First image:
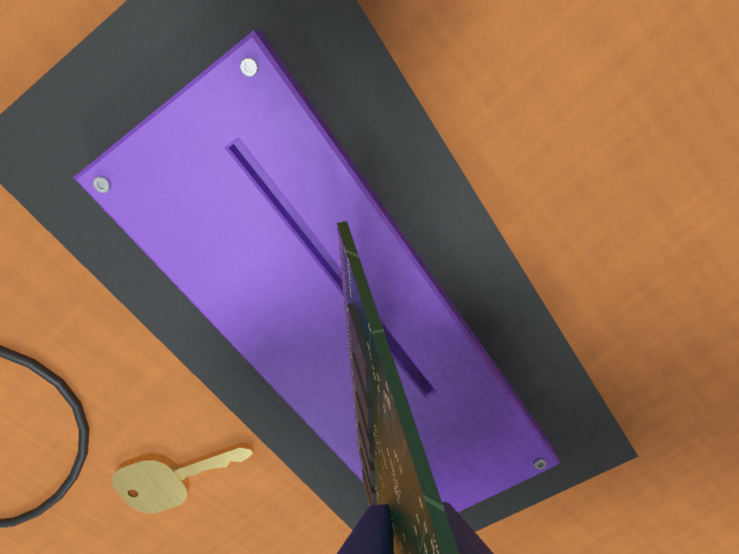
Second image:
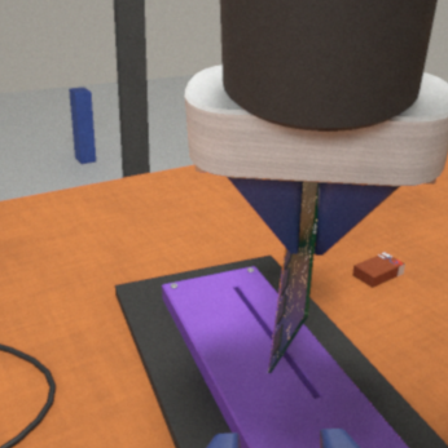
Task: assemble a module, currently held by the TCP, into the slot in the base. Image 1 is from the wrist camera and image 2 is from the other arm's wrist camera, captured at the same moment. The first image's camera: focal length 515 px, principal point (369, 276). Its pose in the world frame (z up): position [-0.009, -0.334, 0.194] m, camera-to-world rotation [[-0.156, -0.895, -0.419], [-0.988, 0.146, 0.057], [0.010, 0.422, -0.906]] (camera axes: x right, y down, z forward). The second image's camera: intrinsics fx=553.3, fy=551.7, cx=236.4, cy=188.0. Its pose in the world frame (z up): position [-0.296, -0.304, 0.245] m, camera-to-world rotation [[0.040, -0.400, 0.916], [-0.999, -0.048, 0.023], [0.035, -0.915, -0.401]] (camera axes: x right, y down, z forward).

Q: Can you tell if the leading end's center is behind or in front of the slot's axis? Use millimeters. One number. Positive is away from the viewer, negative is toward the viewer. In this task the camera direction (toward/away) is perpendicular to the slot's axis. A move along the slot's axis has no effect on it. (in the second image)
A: -5
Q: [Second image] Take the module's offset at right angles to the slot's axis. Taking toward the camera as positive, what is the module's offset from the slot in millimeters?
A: 5 mm
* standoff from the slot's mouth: 34 mm
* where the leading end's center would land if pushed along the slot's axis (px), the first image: (356, 297)
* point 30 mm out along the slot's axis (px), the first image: (337, 341)
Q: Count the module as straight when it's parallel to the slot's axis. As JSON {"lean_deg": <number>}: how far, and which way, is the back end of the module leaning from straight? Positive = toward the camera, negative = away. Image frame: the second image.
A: {"lean_deg": 26}
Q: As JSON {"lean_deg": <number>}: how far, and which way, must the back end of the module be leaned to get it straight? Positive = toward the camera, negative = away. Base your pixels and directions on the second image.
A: {"lean_deg": -26}
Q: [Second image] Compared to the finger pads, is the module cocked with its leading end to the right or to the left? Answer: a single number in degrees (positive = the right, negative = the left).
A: -14
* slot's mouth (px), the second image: (271, 333)
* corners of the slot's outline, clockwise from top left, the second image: (233, 287), (238, 286), (320, 394), (314, 396)
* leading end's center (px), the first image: (354, 369)
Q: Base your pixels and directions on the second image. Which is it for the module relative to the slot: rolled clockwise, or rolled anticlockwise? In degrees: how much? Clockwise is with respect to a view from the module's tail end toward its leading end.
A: clockwise, 30°
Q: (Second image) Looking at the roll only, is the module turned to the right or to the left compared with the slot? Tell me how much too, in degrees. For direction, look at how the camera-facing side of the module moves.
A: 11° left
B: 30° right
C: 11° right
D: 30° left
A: D
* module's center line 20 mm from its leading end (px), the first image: (378, 457)
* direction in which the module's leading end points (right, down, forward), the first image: [-0.25, -0.74, 0.62]
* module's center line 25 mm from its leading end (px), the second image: (296, 254)
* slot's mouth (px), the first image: (342, 282)
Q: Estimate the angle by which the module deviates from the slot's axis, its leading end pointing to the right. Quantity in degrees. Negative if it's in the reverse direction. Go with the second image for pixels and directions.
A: -12
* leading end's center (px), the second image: (281, 282)
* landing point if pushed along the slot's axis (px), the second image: (277, 340)
